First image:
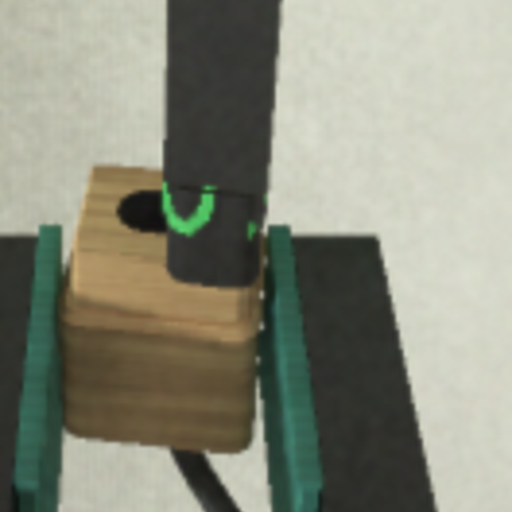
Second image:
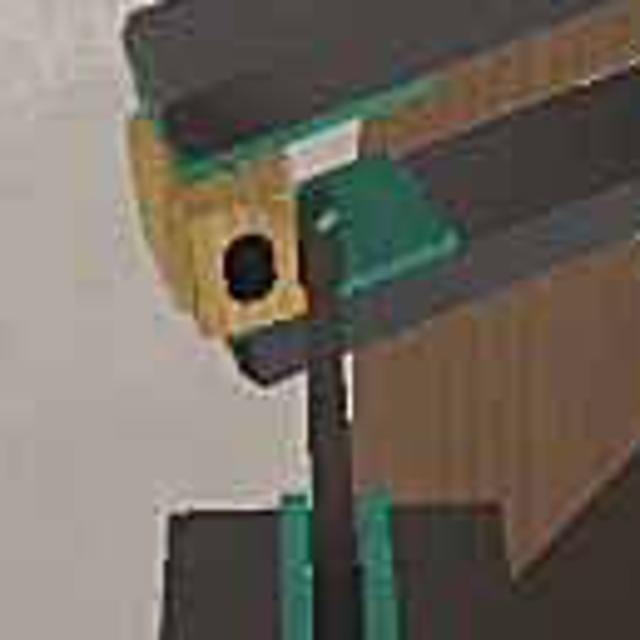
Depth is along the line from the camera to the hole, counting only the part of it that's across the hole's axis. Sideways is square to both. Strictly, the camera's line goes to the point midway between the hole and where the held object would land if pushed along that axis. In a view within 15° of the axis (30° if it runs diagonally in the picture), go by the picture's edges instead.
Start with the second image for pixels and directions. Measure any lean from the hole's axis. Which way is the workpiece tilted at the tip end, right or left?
Right

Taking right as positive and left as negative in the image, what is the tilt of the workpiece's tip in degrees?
16°

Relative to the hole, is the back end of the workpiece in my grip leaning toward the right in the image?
No

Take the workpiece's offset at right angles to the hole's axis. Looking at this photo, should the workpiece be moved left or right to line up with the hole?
It should be moved left.

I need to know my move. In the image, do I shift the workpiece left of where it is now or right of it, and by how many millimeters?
Left of it, 9.5 mm

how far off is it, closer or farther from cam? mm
closer, 2.3 mm
